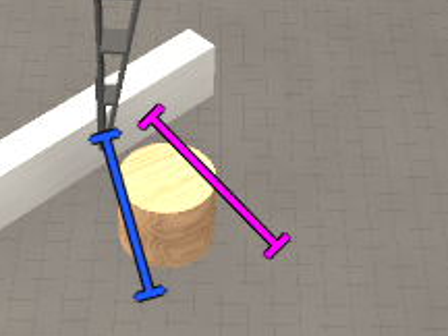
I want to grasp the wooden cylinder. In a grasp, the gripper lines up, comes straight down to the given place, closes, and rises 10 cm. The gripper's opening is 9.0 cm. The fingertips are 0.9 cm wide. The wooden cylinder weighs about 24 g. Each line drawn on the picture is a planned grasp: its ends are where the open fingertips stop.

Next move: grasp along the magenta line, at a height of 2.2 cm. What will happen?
A finger catches its edge, and pushes it aside.
